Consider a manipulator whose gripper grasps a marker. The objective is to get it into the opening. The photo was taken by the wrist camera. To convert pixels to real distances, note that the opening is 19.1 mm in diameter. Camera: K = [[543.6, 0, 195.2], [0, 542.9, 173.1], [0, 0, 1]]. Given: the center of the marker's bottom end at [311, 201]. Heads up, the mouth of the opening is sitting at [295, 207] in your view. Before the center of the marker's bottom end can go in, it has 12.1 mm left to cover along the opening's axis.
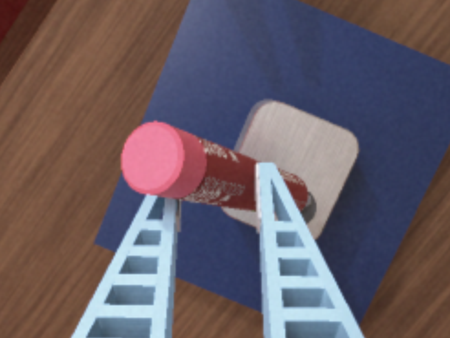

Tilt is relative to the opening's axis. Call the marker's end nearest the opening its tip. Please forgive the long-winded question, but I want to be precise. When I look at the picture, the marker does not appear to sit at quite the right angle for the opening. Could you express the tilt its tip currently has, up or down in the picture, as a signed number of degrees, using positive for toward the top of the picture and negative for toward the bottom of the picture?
-15°

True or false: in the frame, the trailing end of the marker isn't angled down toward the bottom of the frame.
True

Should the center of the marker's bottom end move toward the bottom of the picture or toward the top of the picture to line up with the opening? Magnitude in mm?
down, 5 mm

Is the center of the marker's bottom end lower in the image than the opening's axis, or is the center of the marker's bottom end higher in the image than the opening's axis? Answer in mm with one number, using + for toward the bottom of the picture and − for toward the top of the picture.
-5

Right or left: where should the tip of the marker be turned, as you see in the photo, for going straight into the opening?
left

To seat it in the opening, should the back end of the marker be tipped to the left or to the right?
right

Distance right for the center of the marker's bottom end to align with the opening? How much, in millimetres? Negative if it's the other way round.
-5

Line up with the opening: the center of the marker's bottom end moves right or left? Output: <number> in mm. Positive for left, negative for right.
5
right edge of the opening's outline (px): [316, 207]
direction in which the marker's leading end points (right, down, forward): [0.46, 0.12, 0.88]
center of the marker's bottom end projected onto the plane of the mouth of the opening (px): [306, 196]
